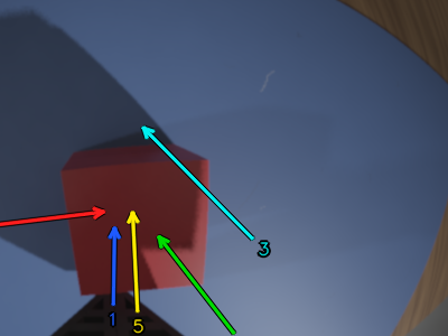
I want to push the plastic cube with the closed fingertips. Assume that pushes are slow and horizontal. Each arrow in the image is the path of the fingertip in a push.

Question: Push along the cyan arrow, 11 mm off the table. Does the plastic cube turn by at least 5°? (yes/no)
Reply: yes
